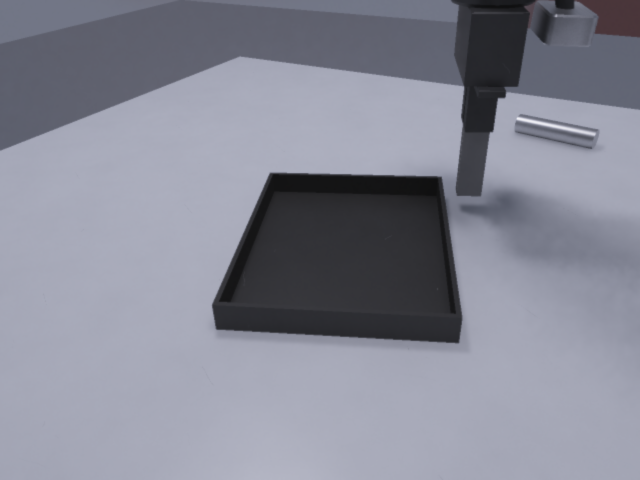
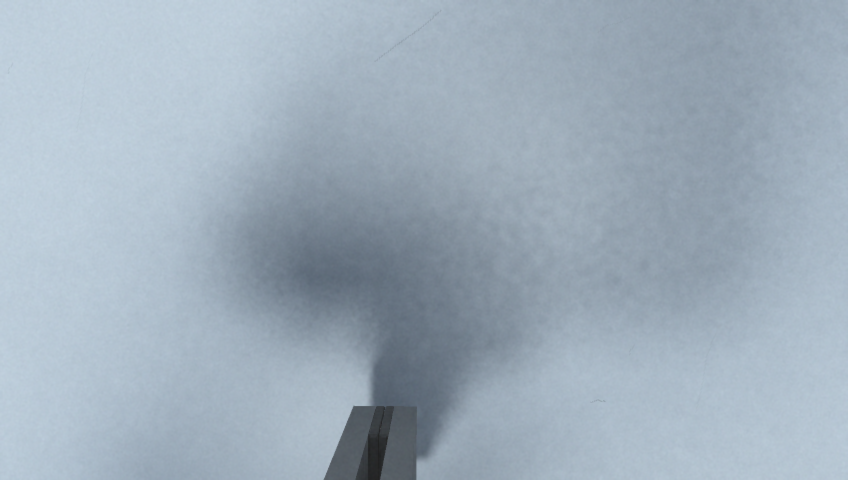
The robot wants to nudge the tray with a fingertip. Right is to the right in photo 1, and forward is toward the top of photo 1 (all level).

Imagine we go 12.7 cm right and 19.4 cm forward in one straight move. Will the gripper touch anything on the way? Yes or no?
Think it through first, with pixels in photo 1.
Path of the gripper's tip: (468, 192) to (534, 119)
Height above the table: 1.6 cm to 1.6 cm
After 19.4 cm, a finger hits the solid steel rod at (534, 126).
Answer: Yes
